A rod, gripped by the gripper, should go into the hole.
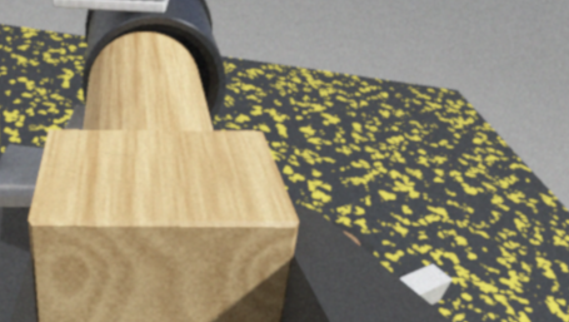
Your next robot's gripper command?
Shift the rod 2.4 mm right and 0.8 mm farther from the camera. Then push it straight in.
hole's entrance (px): x=154, y=86
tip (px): x=143, y=85
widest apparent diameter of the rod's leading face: 109 px
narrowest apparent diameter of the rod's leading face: 100 px
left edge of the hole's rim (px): x=97, y=91
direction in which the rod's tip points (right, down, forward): [0.00, -0.48, 0.88]
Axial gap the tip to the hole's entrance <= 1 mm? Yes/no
yes
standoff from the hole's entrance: 0.2 mm
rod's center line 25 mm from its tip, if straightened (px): x=146, y=131
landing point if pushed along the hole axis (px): x=143, y=84
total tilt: 0.0 deg
